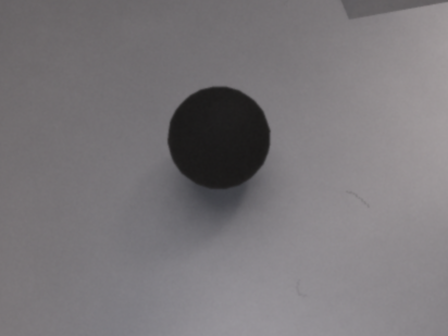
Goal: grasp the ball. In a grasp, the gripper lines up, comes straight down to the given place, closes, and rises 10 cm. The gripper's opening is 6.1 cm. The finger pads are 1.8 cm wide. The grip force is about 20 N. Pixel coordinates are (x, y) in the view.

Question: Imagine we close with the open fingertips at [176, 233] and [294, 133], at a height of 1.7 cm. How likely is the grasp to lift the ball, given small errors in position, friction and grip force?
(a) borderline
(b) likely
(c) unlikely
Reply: a
